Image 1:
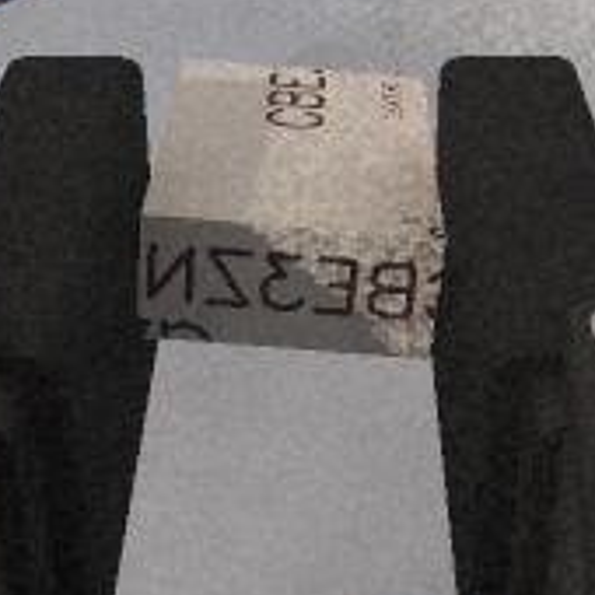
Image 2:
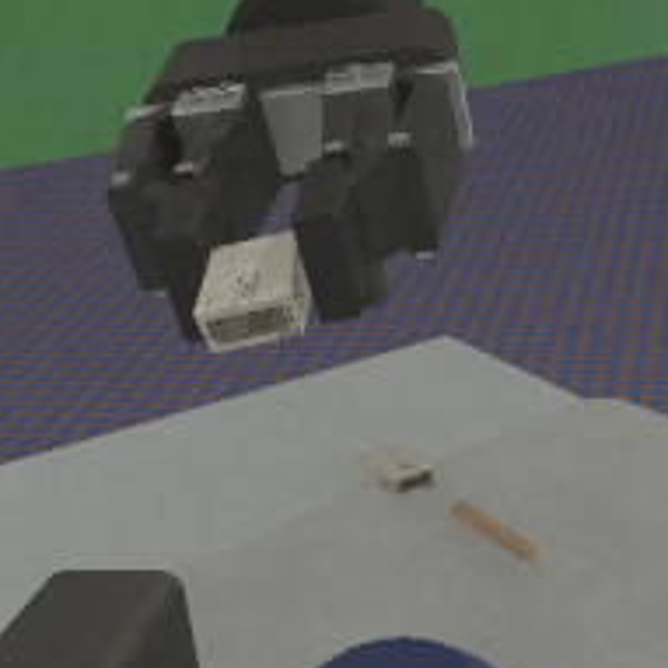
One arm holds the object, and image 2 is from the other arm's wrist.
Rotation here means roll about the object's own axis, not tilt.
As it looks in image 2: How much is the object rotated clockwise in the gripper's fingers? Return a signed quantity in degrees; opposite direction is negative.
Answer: -5
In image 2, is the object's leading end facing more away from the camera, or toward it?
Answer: Toward
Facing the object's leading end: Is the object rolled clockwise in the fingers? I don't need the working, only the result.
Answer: No
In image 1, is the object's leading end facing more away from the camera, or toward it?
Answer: Away
